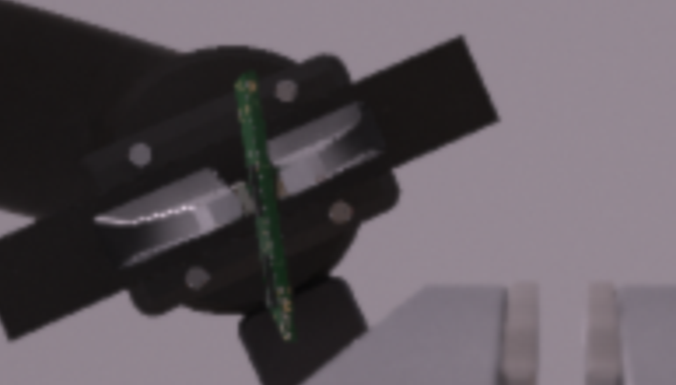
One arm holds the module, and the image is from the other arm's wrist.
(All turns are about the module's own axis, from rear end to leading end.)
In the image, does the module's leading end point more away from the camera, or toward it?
toward
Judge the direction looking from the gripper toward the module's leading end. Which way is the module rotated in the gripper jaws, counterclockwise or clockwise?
counterclockwise
